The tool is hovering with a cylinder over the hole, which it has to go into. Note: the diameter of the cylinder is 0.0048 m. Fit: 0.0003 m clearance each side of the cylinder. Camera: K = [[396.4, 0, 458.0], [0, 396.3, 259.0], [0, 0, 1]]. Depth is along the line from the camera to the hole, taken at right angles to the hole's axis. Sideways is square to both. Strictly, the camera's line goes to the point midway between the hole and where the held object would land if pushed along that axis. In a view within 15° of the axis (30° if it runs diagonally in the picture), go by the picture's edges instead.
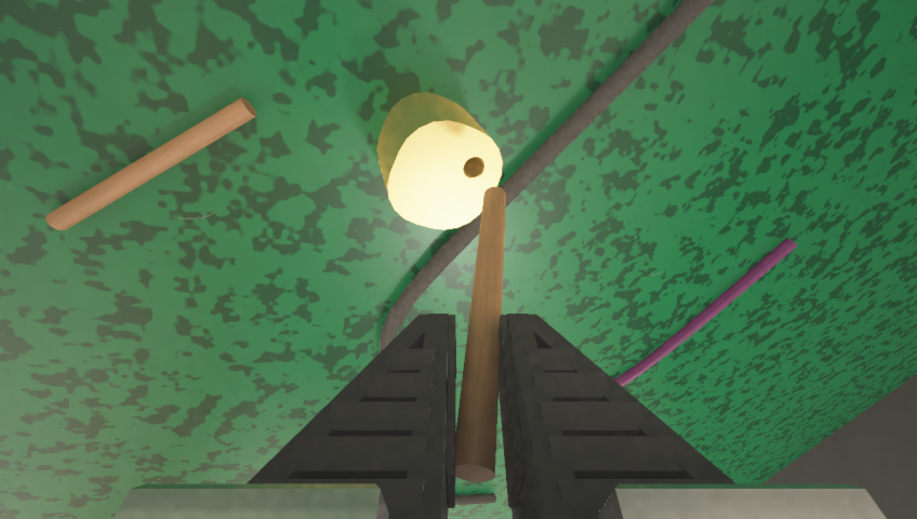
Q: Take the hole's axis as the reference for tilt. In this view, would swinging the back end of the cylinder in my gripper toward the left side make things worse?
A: Yes
